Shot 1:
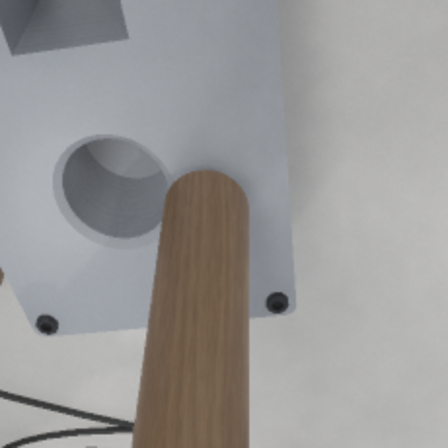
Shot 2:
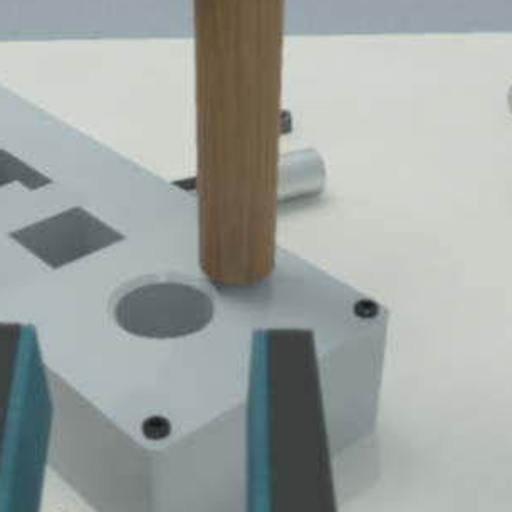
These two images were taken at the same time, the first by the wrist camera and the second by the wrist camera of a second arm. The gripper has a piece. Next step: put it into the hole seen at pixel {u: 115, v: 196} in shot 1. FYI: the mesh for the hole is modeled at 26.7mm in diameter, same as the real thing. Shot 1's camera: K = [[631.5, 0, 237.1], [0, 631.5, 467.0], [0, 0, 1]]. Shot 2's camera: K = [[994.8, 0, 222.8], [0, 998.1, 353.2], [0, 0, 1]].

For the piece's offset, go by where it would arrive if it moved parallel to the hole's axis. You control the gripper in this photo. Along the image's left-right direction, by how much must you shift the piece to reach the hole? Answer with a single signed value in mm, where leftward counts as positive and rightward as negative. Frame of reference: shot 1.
+22.4 mm

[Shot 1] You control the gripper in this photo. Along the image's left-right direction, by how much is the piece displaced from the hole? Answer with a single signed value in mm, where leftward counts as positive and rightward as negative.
-22.4 mm
